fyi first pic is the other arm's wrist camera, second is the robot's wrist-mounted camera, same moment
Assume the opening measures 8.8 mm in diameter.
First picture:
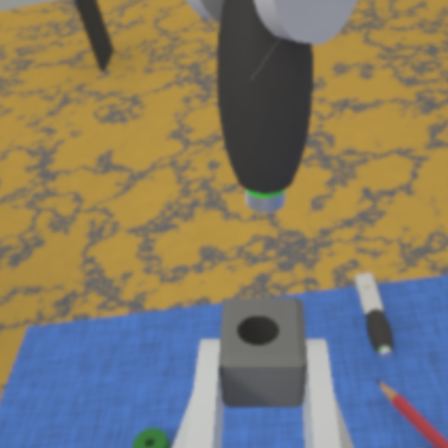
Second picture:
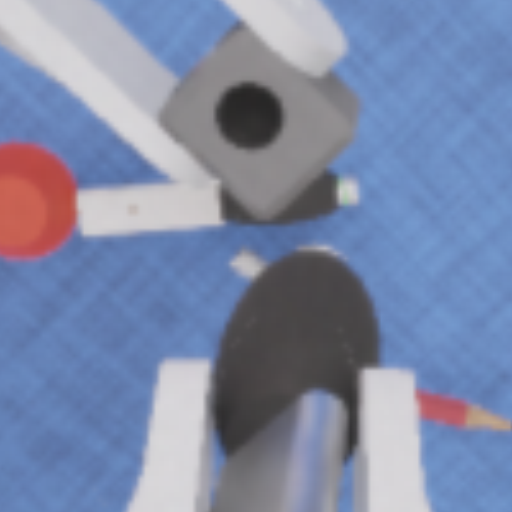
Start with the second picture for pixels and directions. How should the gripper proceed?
Move the grasped insert 14.0 mm left and 9.2 mm closer to the camera. Then slide it straight in.
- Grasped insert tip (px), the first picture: [265, 201]
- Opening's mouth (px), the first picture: [258, 330]
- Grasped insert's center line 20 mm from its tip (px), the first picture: [265, 107]
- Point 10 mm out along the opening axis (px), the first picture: [257, 295]
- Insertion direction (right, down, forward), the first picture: [0.00, 0.69, 0.72]
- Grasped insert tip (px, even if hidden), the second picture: [316, 275]
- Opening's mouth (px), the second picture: [249, 116]
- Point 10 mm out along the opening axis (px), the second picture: [239, 140]
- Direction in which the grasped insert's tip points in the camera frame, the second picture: [0.11, -0.45, 0.89]
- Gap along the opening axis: 21.5 mm
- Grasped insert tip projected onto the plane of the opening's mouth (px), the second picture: [330, 211]
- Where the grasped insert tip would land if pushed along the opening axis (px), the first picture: [265, 279]
